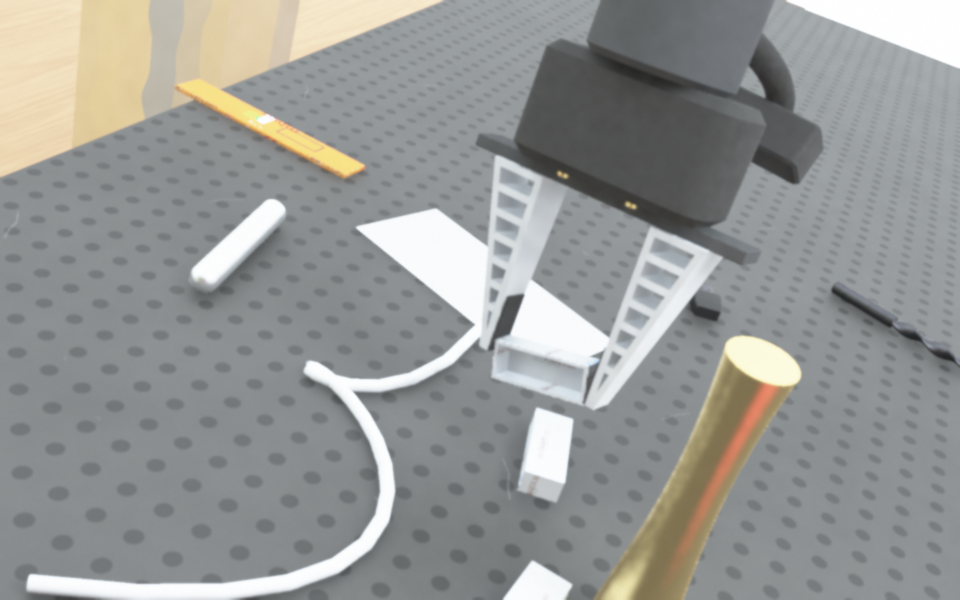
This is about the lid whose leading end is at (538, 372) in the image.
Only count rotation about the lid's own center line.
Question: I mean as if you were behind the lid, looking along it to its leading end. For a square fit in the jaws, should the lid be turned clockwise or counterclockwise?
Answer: Counterclockwise

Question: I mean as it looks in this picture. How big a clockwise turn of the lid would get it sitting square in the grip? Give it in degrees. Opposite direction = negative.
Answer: 12.7
